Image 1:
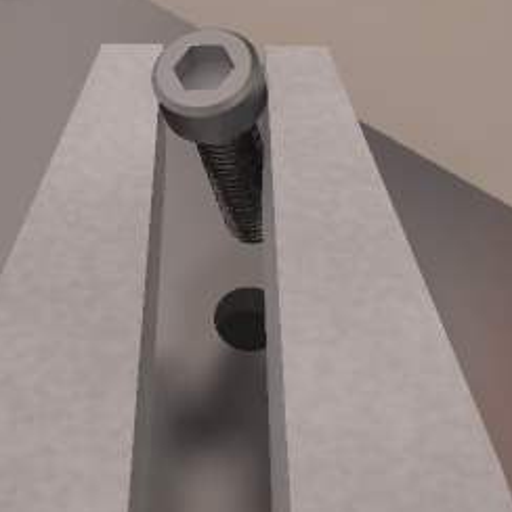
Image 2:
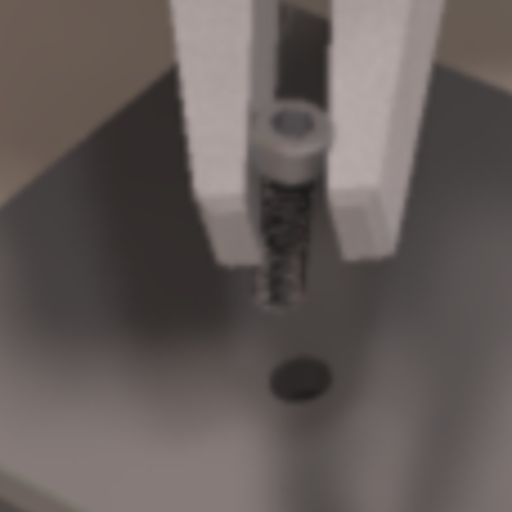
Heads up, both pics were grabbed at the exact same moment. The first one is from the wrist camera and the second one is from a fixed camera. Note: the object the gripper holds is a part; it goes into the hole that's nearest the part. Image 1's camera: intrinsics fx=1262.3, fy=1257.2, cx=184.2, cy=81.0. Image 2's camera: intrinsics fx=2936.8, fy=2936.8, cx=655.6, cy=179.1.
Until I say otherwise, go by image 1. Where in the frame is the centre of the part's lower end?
[255, 219]
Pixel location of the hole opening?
[249, 318]
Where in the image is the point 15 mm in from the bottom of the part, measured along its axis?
[221, 119]
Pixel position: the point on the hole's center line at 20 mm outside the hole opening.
[256, 205]
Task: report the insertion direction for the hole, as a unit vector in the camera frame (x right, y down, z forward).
[0.01, 0.59, 0.80]
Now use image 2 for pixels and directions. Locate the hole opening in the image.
[300, 379]
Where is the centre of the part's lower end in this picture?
[278, 295]
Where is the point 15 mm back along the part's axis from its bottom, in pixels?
[288, 177]
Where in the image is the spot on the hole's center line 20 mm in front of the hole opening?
[272, 230]
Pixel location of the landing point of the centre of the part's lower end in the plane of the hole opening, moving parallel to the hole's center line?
[297, 396]
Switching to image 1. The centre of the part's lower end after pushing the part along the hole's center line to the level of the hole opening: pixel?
[250, 294]
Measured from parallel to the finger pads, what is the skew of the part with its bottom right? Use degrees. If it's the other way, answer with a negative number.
11
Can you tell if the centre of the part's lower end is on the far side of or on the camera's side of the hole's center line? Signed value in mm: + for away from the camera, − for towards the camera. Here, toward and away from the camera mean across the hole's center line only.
2.4
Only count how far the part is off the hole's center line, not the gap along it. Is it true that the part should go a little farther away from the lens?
No
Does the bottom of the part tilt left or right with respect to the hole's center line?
Right
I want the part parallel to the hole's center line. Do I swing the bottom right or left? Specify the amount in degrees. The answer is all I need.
11 degrees left
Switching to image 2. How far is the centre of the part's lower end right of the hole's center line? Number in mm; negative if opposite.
-0.6
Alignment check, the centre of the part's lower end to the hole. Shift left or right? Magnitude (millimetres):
0.6 mm right
